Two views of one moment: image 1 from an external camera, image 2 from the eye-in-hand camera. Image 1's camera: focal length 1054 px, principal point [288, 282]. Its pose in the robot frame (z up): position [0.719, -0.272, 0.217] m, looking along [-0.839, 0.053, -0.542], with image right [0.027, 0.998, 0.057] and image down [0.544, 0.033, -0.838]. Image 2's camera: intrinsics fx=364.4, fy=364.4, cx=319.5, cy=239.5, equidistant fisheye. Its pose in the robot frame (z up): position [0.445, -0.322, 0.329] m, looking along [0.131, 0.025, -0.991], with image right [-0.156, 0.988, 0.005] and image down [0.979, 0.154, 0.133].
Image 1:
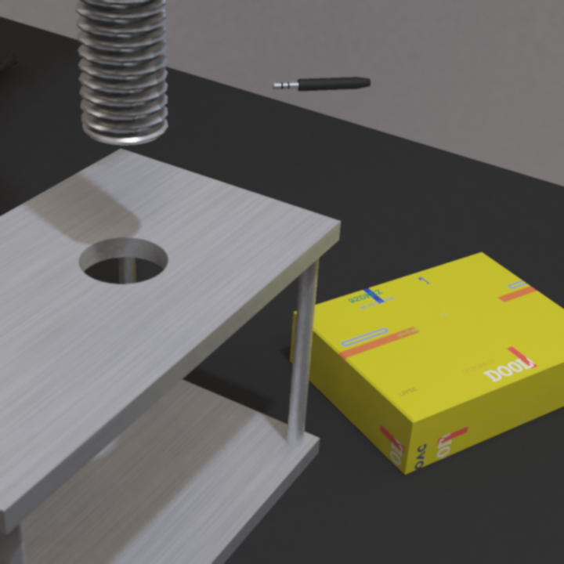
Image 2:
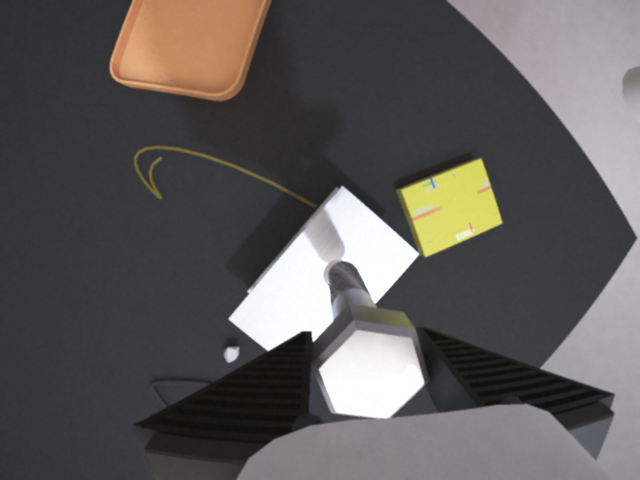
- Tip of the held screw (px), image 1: [124, 128]
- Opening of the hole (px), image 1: [123, 260]
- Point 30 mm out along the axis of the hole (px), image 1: [120, 147]
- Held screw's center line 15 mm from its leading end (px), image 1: [123, 66]
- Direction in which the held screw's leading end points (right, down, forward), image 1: [-0.06, 0.84, 0.54]
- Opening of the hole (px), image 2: [338, 274]
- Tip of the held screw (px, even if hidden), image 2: [343, 276]
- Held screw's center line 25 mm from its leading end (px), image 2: [346, 286]
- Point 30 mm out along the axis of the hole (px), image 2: [340, 285]
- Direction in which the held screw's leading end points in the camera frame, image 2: [0.00, -0.13, 0.99]
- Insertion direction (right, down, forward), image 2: [0.00, -0.13, 0.99]
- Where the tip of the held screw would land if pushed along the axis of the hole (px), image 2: [340, 265]
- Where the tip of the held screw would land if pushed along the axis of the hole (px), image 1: [128, 246]
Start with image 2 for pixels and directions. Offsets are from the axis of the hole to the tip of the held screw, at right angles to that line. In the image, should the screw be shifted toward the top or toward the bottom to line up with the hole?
Toward the bottom
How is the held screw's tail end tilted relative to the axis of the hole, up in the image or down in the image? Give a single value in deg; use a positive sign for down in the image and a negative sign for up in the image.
0
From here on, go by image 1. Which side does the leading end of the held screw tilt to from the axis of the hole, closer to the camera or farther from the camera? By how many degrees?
0 degrees
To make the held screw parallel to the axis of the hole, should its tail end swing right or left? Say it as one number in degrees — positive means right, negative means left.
0
